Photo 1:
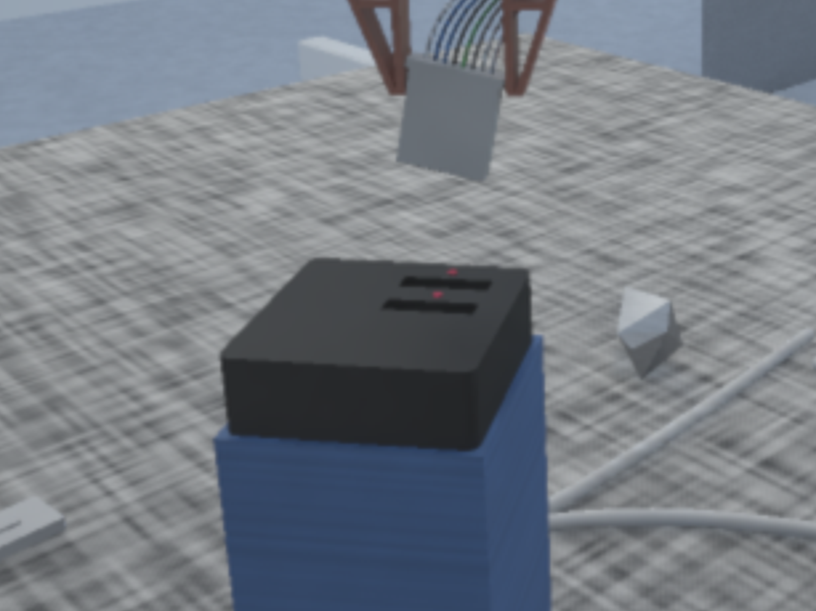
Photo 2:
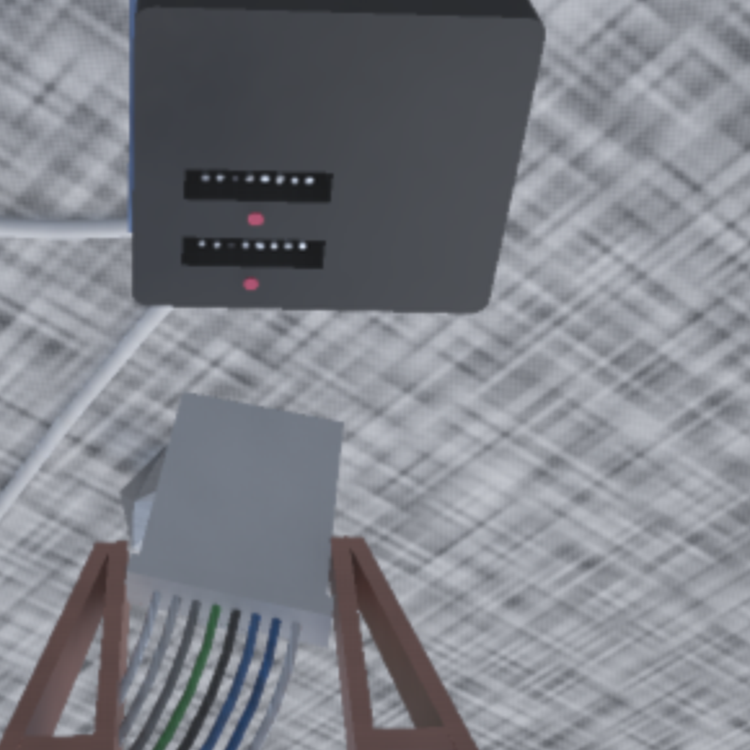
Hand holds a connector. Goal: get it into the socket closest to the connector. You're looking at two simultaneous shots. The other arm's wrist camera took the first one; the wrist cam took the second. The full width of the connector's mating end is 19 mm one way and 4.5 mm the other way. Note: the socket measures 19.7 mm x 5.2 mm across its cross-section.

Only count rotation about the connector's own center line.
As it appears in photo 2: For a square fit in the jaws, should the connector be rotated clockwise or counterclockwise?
counterclockwise
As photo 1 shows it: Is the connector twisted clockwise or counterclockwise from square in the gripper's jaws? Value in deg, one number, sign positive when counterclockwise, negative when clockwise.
-4
